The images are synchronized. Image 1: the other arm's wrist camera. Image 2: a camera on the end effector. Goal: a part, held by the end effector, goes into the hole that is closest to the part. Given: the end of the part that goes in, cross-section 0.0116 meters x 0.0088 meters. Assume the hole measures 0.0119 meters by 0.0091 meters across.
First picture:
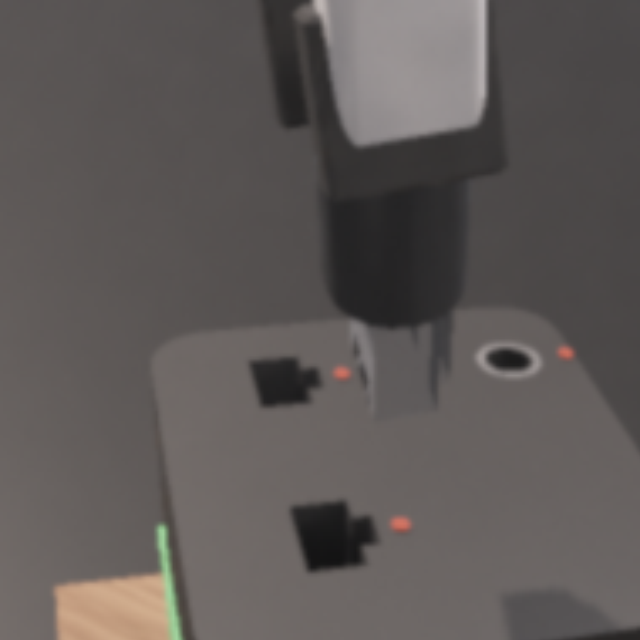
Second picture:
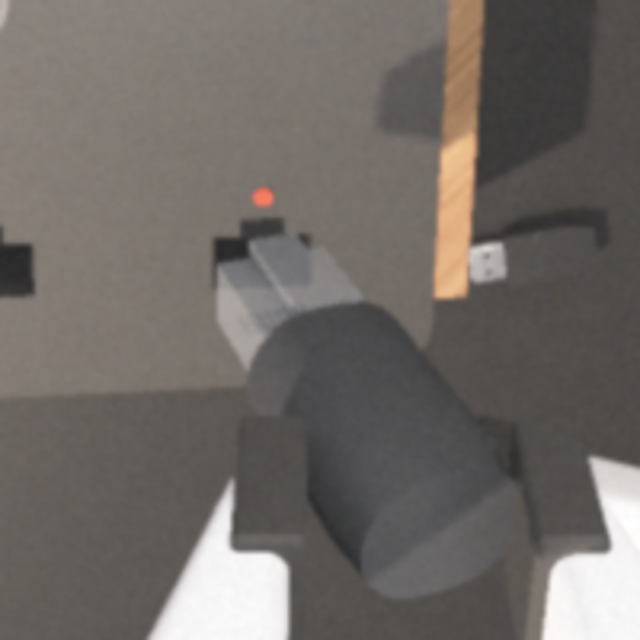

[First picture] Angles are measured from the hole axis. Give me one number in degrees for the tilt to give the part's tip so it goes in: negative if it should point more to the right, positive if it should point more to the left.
+3°

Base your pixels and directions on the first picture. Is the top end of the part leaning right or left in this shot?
Left.

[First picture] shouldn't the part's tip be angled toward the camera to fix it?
yes

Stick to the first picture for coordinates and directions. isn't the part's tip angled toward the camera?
no

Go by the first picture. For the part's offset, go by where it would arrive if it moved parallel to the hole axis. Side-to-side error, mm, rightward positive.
6.5 mm

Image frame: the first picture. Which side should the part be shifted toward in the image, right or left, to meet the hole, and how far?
Left, 6.5 mm

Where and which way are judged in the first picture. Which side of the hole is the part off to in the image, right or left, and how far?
Right, 6.5 mm

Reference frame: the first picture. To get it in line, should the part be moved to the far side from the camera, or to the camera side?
To the camera side, 2.5 mm.
